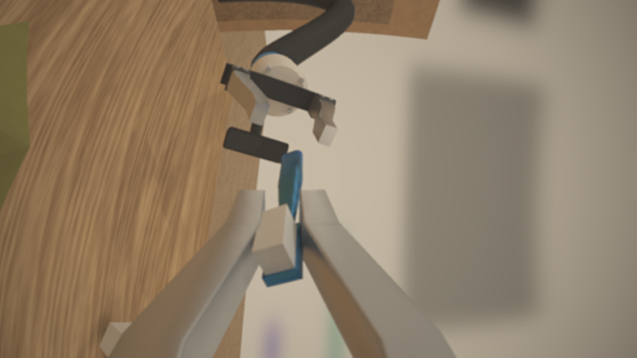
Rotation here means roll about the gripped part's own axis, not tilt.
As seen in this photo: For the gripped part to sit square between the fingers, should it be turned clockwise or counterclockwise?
clockwise
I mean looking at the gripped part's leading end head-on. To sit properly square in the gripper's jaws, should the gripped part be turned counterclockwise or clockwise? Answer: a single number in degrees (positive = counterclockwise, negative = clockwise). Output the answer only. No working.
22
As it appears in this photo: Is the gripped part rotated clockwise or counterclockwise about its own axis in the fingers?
counterclockwise
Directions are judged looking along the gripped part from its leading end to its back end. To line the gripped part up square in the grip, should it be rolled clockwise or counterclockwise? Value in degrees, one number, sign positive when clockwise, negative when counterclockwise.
-22
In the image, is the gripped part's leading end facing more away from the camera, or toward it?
away
